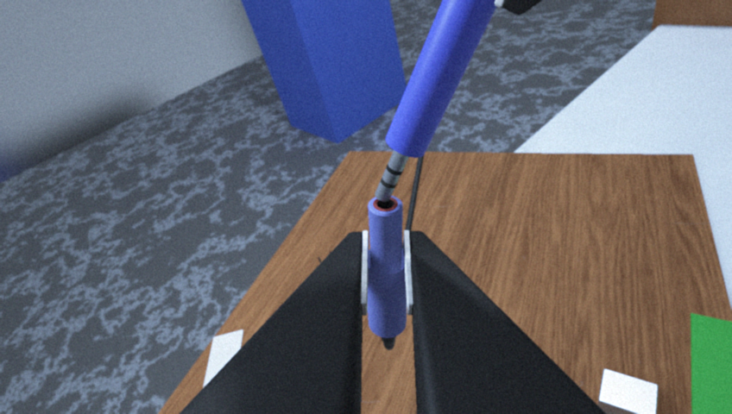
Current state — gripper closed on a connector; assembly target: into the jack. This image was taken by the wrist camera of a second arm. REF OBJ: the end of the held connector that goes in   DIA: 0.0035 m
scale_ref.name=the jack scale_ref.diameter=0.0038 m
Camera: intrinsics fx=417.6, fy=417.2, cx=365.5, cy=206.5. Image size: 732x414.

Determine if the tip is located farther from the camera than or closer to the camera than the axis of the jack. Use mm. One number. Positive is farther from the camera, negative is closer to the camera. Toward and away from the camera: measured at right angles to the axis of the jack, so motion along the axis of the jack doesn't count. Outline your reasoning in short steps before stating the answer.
Tip at [381, 198], jack at [385, 203]
Gap along the axis ≈ 0.5 mm
Pushed straight in, it lands at [381, 200]
Its miss has a component of 3.9 px farther from the camera
Scale that way ≈ 2.77 px/mm
Offset = 3.9 / 2.77 = 1.4 mm
Answer: 1.4
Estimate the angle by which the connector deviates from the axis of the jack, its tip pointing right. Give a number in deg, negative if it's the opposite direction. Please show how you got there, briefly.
Tip at [381, 198]
30 mm back along its center line: [439, 70]
If it were straight, that would be at [378, 61]
The difference has a component of 61.2 px right
At about 5.7 px/mm, that's 61.2 / 5.7 = 10.7 mm
Its rear end leans asin(10.7 / 30) = 21° that way, so its tip points left
Answer: -21
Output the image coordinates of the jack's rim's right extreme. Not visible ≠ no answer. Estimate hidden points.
[394, 203]
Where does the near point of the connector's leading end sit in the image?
[381, 201]
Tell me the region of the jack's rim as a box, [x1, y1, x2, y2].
[376, 198, 394, 209]
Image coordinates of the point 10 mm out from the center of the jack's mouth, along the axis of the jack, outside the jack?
[384, 164]
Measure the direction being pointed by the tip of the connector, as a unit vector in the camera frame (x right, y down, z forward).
[-0.32, 0.74, 0.59]
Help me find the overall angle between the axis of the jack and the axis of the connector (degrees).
21
